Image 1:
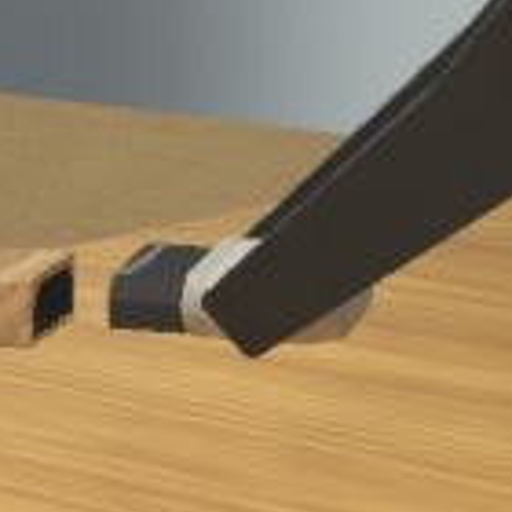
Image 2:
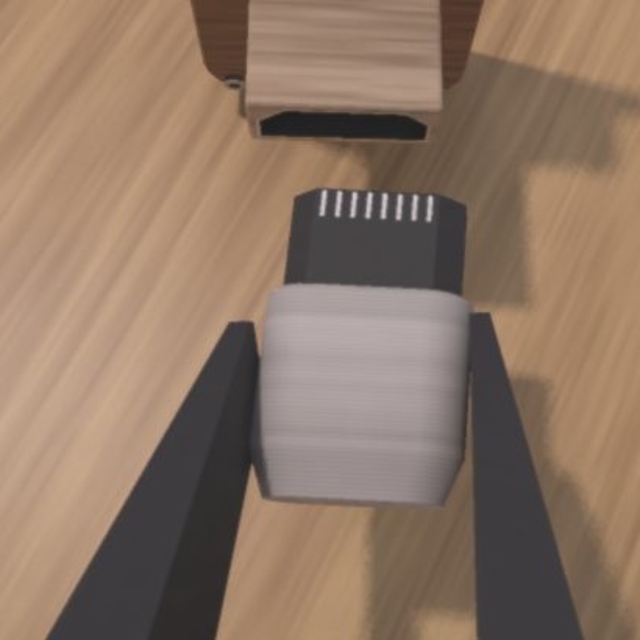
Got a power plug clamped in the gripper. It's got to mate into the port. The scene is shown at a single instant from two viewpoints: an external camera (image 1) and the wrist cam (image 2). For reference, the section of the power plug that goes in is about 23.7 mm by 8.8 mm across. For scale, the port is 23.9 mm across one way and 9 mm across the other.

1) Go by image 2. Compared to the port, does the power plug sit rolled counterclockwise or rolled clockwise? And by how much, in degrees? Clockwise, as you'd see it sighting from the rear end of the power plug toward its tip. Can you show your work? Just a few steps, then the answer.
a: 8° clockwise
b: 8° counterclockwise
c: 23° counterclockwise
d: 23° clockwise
Across its tip, its midline runs from (295, 197) to (466, 206)
Matched to the port, that would run from (294, 193) to (466, 210)
So it's rolled about 8° counterclockwise
So: b
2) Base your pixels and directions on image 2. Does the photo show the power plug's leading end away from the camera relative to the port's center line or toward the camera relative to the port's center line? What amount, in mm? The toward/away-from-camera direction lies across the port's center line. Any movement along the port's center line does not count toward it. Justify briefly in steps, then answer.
Image 2: tip at (381, 202), port at (344, 125)
Image 1: tip at (130, 281), port at (53, 299)
Let g be the gap along the axis, d the offset away from image 2's camera, and s the offset to the right in image 2
s ≈ 5.1 mm
In image 2 it looks 10.4 mm out along the axis: 0.91 g + 0.41 d - 0.01 s = 10.4
In image 1 it looks -3.8 mm across the axis (down is positive): 0.97 d - 0.25 s = -3.8
Solving: g = 12.7 mm, d = -2.6 mm
So: Toward, 2.6 mm
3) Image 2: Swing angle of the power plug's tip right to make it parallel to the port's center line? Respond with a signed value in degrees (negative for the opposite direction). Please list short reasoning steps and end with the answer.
Tip at (381, 202)
30 mm back along its center line: (360, 419)
If it were straight, that would be at (381, 420)
The difference has a component of 21.4 px left
At about 7.84 px/mm, that's 21.4 / 7.84 = 2.7 mm
Its rear end leans asin(2.7 / 30) = 5° that way, so its tip points right
So: -5
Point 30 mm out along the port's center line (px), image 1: (221, 308)
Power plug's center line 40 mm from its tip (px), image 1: (352, 296)
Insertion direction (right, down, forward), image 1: [-0.94, -0.04, 0.33]
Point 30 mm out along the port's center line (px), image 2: (342, 329)
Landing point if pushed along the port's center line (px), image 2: (380, 118)
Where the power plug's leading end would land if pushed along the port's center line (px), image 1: (61, 278)
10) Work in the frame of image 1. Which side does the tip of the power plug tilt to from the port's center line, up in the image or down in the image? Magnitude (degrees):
Up, 1°
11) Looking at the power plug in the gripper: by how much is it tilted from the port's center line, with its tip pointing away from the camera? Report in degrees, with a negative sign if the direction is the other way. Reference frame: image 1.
5
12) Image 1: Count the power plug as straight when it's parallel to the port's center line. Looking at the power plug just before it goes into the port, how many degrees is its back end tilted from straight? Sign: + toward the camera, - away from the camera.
+5°
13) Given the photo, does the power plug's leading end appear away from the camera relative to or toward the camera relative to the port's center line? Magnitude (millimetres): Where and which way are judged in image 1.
Away, 4.3 mm
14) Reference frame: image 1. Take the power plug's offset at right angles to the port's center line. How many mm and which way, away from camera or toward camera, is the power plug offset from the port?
4.3 mm away from the camera.
